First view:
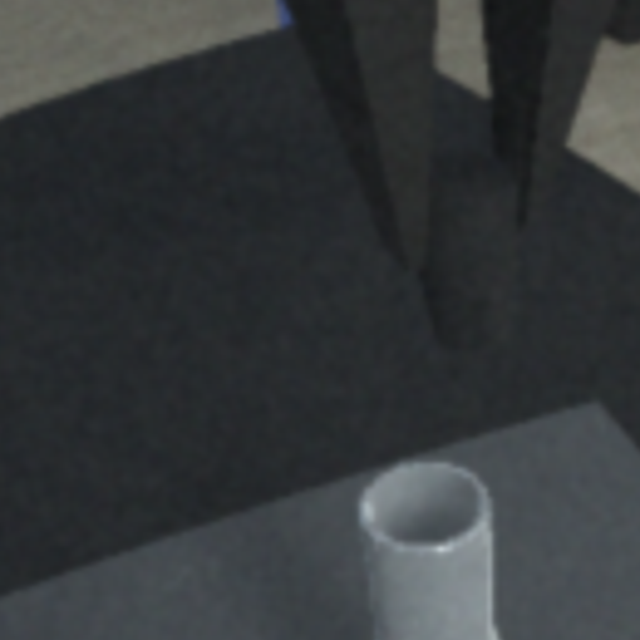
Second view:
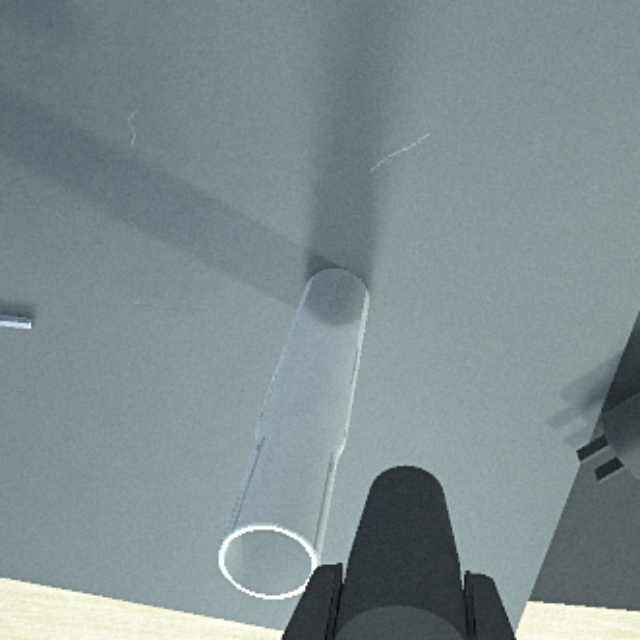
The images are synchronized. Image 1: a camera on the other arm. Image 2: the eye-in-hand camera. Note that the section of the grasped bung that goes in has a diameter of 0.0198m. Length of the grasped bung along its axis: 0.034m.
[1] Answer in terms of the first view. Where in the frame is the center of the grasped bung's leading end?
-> [473, 330]
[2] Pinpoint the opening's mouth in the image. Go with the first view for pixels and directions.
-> [424, 504]
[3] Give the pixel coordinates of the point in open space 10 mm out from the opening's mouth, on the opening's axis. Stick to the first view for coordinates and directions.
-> [421, 462]
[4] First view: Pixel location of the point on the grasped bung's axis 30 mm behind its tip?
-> [459, 194]
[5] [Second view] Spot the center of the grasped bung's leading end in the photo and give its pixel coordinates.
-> [406, 498]
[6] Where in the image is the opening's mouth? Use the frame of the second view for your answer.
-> [267, 563]
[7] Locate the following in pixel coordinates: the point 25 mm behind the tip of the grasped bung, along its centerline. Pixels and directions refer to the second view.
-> [402, 610]
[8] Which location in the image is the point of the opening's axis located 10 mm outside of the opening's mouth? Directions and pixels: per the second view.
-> [257, 605]
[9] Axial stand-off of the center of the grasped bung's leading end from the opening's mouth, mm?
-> 8.0 mm
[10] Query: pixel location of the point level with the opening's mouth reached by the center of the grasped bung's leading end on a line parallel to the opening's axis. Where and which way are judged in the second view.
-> [407, 467]
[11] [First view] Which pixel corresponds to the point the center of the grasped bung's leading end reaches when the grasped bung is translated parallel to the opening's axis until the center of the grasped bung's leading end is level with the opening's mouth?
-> [474, 362]
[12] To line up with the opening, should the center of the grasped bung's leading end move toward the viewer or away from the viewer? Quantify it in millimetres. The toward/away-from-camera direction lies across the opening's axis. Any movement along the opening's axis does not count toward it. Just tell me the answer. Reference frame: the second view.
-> Away, 33.6 mm
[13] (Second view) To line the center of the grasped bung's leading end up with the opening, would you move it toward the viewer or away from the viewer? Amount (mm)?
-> Away, 33.6 mm
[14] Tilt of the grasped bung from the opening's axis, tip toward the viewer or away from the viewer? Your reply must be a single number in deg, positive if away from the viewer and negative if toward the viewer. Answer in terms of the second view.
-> 5
